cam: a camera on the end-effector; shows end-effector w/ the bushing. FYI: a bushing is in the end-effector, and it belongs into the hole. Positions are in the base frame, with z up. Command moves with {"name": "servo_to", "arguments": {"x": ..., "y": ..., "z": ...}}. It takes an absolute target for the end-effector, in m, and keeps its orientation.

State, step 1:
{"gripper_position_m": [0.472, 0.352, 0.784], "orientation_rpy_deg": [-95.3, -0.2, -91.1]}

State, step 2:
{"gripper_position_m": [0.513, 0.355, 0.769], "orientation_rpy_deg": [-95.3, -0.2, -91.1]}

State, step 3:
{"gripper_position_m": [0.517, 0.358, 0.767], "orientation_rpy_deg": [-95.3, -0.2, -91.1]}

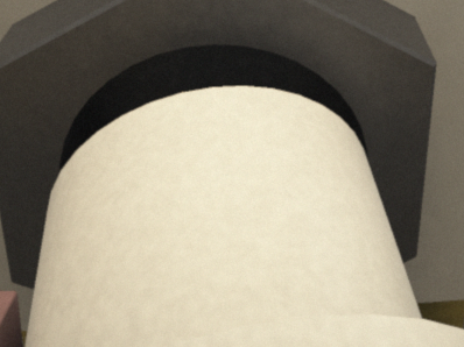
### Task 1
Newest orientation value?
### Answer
[-95.3, -0.2, -91.1]

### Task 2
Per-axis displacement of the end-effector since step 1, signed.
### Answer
[0.045, 0.006, -0.017]
